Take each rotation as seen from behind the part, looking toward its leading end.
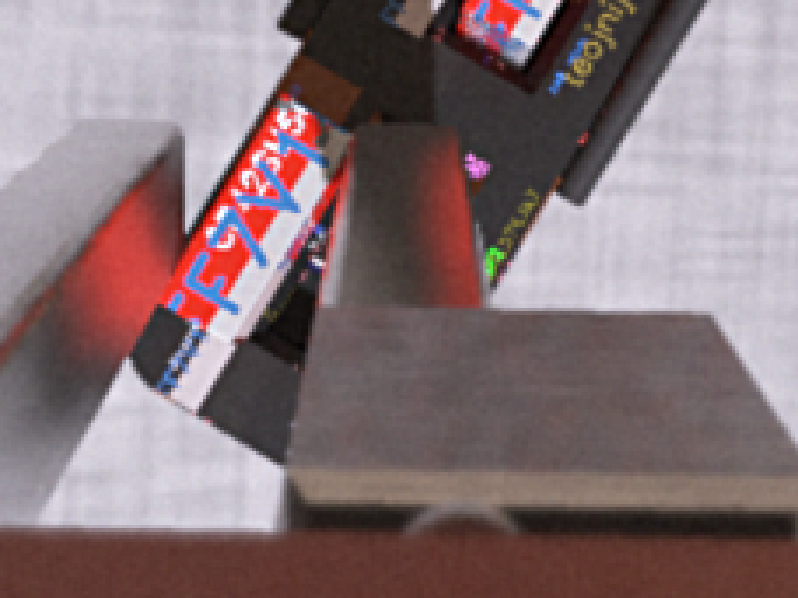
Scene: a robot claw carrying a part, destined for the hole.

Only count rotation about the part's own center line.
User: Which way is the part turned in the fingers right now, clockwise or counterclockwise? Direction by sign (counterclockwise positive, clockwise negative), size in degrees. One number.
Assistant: -30.1
